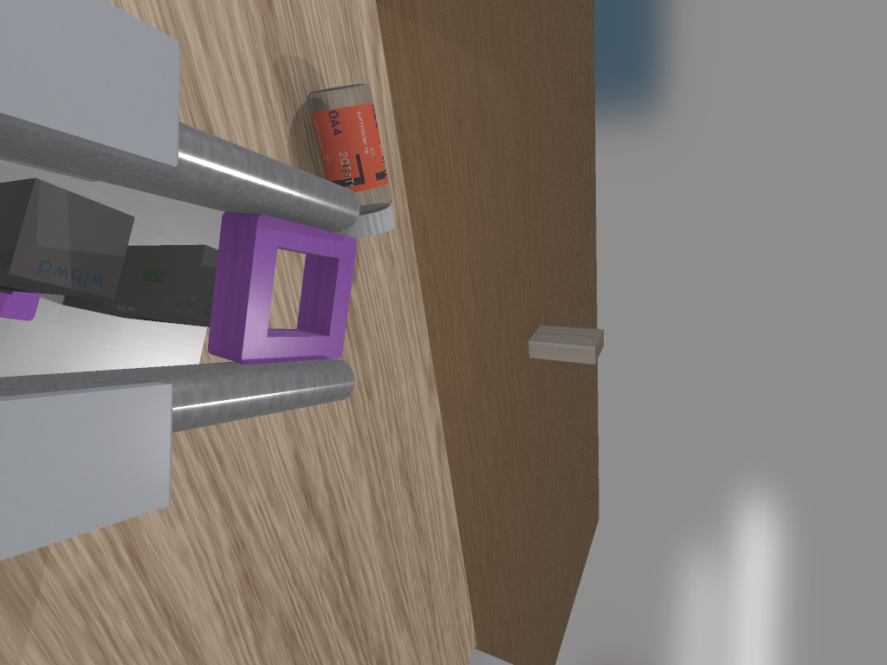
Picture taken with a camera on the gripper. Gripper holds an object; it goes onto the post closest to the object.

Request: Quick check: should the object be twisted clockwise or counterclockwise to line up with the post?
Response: clockwise

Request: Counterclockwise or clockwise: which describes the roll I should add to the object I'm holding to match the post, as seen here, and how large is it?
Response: Clockwise, 11°.

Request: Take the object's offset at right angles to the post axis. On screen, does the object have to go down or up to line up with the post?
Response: Down

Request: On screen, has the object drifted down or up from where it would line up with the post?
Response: Up

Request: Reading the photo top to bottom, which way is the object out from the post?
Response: Toward the top

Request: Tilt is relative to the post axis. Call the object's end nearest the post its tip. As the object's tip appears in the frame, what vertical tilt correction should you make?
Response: Tip tilted down
